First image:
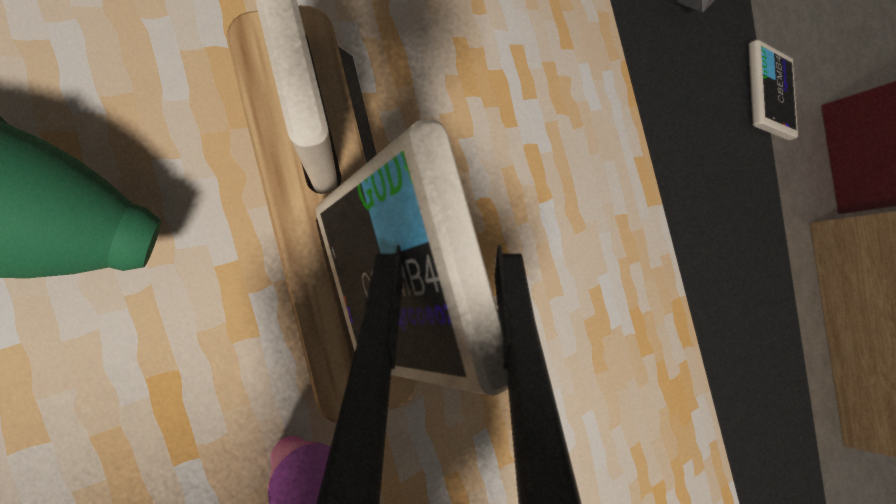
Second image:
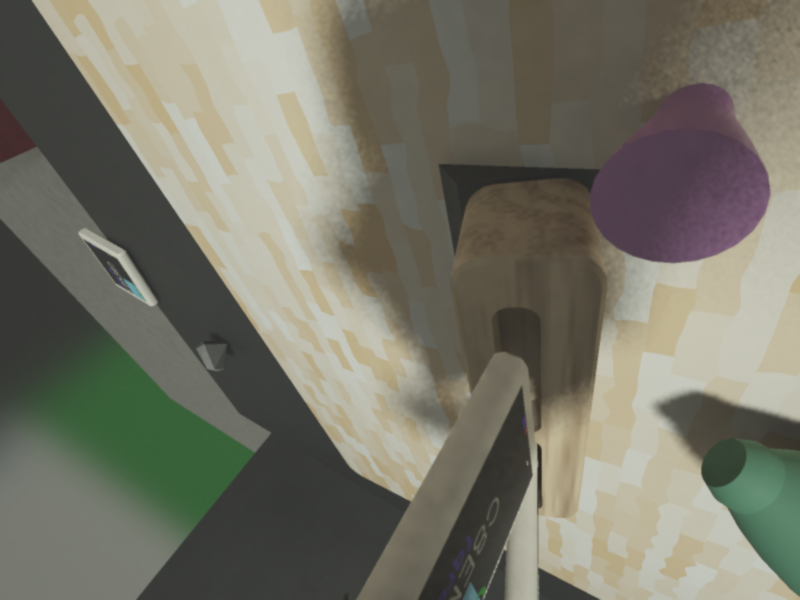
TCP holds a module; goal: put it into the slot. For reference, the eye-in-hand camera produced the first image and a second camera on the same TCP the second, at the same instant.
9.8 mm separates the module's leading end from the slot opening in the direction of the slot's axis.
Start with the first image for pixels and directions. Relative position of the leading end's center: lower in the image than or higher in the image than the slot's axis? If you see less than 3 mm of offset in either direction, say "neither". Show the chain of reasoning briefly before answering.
Leading end at [348, 284], slot at [350, 289]
Gap along the axis ≈ 9.8 mm
Pushed straight in, it lands at [348, 283]
Its miss has a component of 5.7 px up in the image
Scale that way ≈ 3.02 px/mm
Offset = 5.7 / 3.02 = 1.9 mm
Final answer: neither
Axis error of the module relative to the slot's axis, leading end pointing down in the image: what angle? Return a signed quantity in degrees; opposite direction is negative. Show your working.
Leading end at [348, 284]
50 mm back along its center line: [422, 266]
If it were straight, that would be at [345, 292]
The difference has a component of 25.1 px up in the image
At about 4.7 px/mm, that's 25.1 / 4.7 = 5.3 mm
Its tail end leans asin(5.3 / 50) = 6° that way, so its leading end points down in the image
Final answer: 6
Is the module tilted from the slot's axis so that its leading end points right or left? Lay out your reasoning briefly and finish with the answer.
Leading end at [348, 284]
50 mm back along its center line: [422, 266]
If it were straight, that would be at [345, 292]
The difference has a component of 77.0 px right
At about 4.72 px/mm, that's 77.0 / 4.72 = 16.3 mm
Its tail end leans asin(16.3 / 50) = 19° that way, so its leading end points left
Final answer: Left
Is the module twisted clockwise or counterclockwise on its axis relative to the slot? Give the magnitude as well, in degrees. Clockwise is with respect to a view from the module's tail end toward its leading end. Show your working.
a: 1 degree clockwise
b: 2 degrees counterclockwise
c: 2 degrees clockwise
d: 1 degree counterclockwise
Across its leading end, its midline runs from [326, 205] to [370, 363]
Matched to the slot, that would run from [328, 205] to [368, 364]
So it's rolled about 2° counterclockwise
Final answer: b
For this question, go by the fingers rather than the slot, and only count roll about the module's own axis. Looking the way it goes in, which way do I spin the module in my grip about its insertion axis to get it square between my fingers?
Clockwise
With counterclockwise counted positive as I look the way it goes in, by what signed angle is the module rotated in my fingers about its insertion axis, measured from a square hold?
18°
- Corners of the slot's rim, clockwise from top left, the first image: [312, 210], [347, 202], [388, 366], [353, 376]
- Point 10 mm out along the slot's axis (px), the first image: [350, 290]
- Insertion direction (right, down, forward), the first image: [-0.20, 0.04, 0.98]
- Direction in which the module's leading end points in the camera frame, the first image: [-0.51, 0.14, 0.85]
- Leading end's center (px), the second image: [519, 414]
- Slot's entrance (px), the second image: [519, 379]
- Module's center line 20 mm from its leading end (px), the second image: [488, 481]
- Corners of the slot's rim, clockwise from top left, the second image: [489, 307], [540, 307], [541, 434], [504, 430]
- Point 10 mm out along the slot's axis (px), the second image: [518, 410]
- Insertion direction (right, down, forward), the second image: [0.23, -0.68, 0.69]
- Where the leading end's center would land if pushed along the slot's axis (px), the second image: [520, 384]
